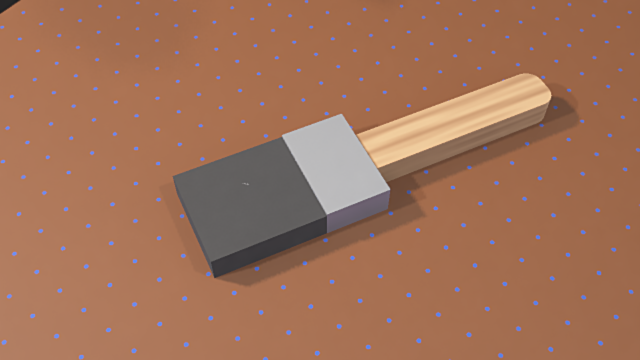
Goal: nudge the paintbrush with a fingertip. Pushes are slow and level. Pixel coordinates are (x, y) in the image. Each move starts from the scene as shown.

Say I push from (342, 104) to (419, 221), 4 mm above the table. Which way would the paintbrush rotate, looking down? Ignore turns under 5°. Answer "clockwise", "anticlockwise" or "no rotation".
clockwise

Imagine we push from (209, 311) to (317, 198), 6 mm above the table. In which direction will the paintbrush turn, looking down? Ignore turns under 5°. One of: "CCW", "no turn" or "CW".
CW

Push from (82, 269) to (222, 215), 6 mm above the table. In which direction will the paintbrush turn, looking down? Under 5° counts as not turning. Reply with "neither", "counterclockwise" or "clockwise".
neither
